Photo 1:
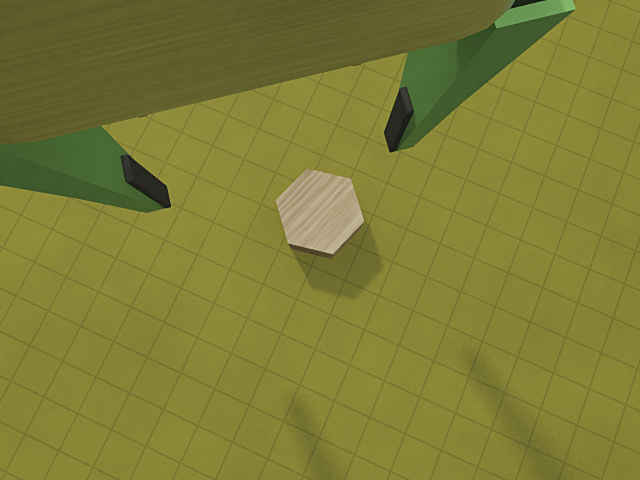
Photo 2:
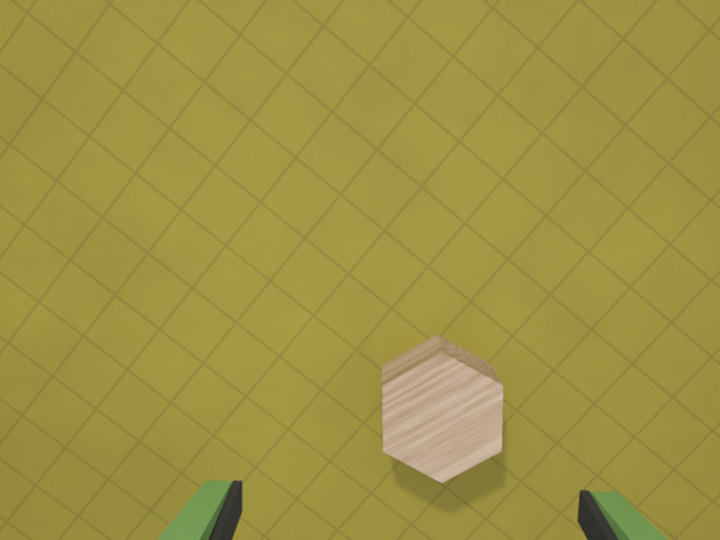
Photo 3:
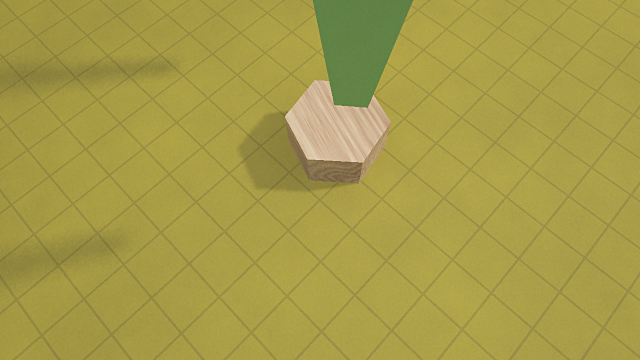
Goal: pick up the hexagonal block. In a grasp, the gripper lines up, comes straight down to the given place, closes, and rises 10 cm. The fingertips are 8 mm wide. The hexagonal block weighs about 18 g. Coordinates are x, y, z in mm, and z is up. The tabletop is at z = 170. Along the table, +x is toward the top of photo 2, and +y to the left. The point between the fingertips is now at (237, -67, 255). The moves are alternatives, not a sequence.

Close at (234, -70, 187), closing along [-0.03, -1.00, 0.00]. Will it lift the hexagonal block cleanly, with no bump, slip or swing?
Yes.

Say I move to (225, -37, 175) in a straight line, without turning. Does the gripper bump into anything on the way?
Yes.

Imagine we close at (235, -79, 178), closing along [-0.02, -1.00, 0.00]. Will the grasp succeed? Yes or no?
Yes

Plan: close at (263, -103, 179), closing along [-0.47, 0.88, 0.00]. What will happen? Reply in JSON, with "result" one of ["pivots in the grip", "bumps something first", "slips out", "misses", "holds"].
{"result": "bumps something first"}

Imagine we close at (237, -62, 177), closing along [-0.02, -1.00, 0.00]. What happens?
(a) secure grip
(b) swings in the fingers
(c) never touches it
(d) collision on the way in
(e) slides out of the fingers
a

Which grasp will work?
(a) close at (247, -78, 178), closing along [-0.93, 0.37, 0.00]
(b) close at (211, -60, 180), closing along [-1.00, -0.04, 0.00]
(a)

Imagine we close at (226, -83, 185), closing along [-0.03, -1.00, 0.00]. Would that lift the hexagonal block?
Yes

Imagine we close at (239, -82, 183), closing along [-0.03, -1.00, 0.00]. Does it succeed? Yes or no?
Yes
